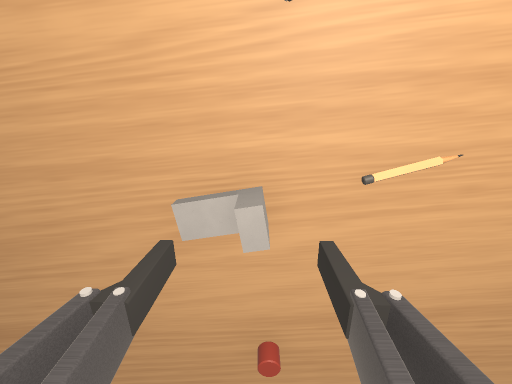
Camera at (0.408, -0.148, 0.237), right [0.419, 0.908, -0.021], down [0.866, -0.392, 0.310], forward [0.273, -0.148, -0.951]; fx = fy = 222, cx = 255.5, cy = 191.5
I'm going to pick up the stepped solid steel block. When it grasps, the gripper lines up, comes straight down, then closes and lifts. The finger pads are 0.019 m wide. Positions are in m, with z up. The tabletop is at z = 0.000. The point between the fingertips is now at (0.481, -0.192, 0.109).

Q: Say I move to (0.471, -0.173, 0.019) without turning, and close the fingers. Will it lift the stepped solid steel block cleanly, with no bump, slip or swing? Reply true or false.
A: true
